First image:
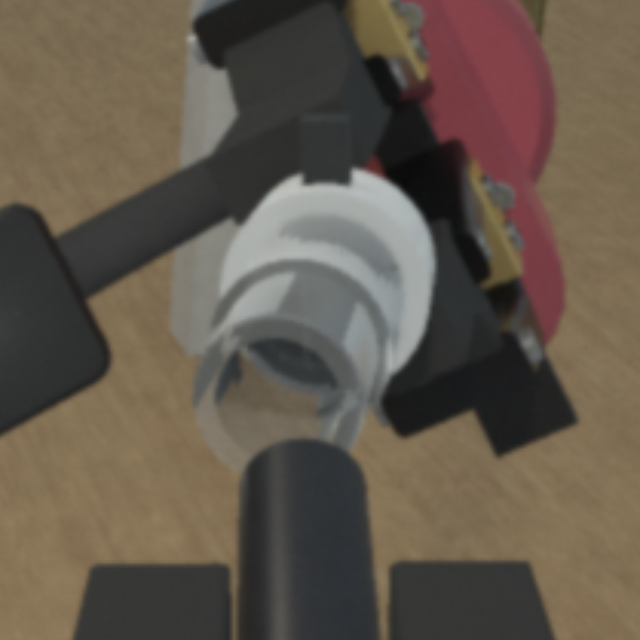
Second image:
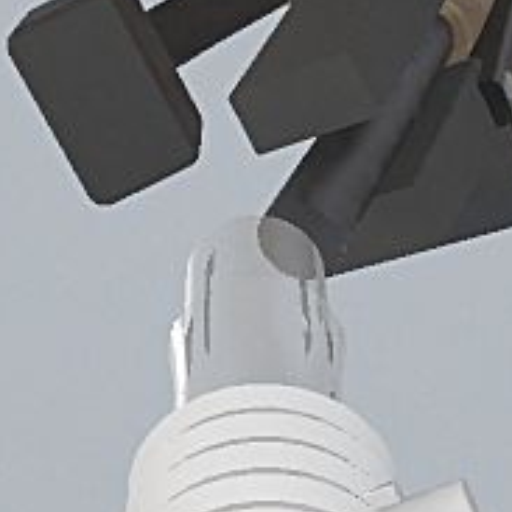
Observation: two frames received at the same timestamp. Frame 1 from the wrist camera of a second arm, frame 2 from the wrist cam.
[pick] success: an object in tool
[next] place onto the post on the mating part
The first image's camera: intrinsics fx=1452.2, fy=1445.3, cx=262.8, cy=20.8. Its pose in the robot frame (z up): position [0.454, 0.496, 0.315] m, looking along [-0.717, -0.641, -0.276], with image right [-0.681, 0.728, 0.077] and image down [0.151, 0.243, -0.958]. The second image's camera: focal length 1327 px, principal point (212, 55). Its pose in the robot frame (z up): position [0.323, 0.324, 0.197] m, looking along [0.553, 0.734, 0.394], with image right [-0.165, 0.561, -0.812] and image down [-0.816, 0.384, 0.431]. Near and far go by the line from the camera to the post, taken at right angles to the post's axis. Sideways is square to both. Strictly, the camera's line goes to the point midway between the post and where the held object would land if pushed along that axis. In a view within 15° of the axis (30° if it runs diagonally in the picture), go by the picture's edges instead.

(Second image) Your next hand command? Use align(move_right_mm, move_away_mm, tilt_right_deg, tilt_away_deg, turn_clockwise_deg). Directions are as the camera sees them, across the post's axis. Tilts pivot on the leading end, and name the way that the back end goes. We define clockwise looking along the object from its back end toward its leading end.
align(2.0, 0.2, -18, 10, 0)
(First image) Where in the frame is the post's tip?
(302, 489)
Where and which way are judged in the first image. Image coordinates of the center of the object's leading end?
(277, 400)
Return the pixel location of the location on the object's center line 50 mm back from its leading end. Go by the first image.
(342, 252)
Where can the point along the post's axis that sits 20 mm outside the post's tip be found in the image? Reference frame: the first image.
(296, 329)
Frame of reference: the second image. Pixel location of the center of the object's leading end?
(255, 273)
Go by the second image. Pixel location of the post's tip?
(298, 241)
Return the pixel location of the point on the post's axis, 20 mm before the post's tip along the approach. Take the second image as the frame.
(233, 347)
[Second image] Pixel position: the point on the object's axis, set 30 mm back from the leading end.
(262, 477)
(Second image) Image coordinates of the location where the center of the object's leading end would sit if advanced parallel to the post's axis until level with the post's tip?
(283, 229)
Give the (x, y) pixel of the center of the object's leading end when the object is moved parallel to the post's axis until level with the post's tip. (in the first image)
(278, 479)
